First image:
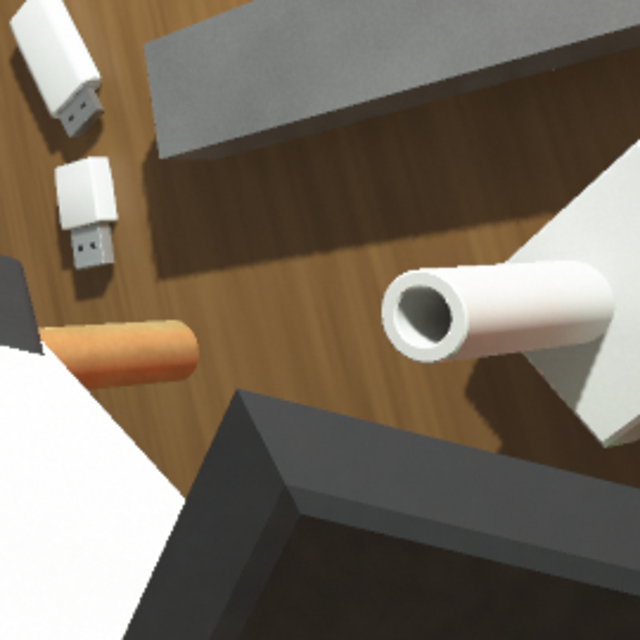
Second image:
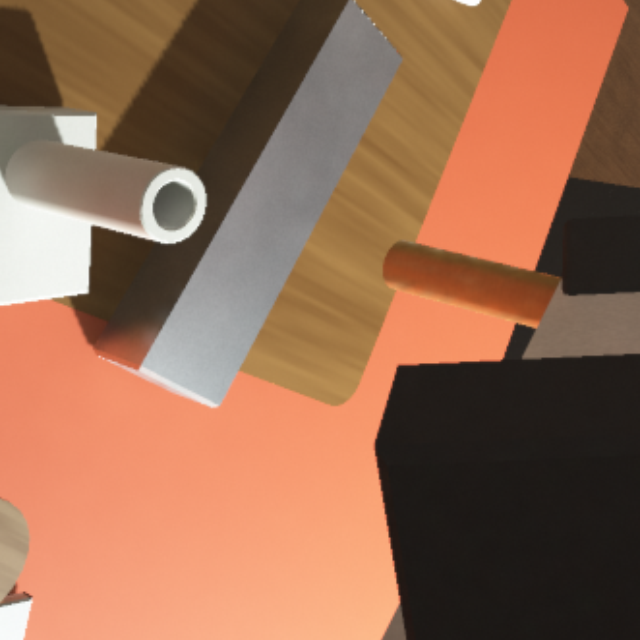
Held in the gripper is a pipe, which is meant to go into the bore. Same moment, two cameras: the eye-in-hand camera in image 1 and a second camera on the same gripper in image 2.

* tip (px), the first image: (174, 350)
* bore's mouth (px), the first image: (422, 316)
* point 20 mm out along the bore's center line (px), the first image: (348, 323)
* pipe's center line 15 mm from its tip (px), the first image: (96, 356)
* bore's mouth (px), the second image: (175, 205)
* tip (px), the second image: (399, 264)
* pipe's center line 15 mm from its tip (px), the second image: (470, 282)
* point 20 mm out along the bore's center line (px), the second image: (241, 220)
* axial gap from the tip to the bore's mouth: 62.0 mm
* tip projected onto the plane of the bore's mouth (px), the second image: (165, 210)
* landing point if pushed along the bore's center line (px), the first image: (434, 323)

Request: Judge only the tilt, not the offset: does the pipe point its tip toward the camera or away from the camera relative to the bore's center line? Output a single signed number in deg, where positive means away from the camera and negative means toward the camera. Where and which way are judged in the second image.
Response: -0.7

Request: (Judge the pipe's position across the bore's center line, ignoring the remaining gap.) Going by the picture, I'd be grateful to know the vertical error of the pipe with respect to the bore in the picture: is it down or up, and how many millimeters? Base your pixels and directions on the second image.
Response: Down, 1.4 mm

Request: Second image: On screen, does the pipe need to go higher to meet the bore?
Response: Yes

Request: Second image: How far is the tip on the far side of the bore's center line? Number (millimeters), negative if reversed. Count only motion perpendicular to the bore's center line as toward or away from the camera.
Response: -1.9

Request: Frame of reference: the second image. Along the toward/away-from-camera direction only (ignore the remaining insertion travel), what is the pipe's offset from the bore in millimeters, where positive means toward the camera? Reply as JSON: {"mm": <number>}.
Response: {"mm": 1.9}
